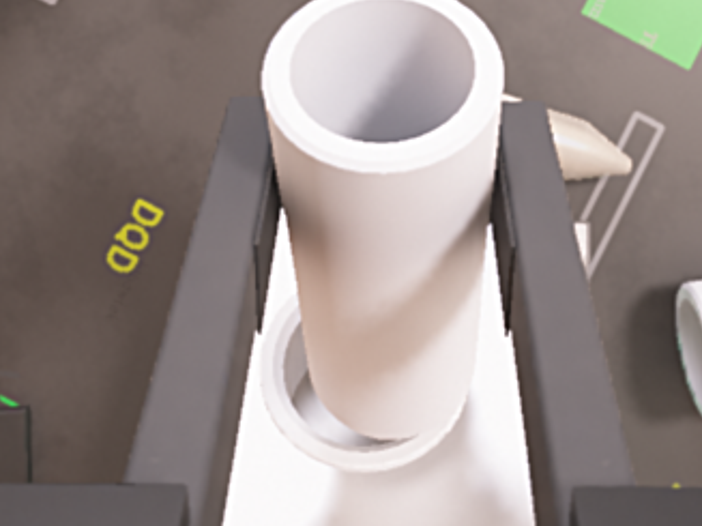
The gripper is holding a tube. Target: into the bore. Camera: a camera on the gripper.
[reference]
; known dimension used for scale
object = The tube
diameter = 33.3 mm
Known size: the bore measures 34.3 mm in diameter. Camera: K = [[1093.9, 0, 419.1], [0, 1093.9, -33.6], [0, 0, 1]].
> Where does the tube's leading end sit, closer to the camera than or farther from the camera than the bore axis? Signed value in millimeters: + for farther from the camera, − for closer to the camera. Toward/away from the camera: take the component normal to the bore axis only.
-3.7
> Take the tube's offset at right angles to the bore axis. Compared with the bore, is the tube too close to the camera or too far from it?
Too close
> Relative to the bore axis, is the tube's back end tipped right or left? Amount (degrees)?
Left, 2°
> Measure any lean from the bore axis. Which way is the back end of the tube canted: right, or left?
It's canted left.
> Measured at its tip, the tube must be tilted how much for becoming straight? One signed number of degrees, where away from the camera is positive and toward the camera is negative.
-2°
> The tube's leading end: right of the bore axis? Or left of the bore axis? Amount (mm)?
Right, 5.4 mm
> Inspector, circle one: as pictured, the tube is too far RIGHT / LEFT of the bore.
Right
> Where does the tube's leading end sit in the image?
(392, 353)
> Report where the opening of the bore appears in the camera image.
(365, 359)
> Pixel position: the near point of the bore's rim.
(363, 442)
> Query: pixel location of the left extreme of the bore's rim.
(282, 359)
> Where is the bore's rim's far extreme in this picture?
(367, 284)
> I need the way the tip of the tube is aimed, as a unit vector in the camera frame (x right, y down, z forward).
[0.00, 0.69, 0.72]
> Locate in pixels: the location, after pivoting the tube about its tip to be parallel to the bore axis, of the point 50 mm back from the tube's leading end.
(396, 210)
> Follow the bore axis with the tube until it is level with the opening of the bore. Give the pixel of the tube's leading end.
(391, 376)
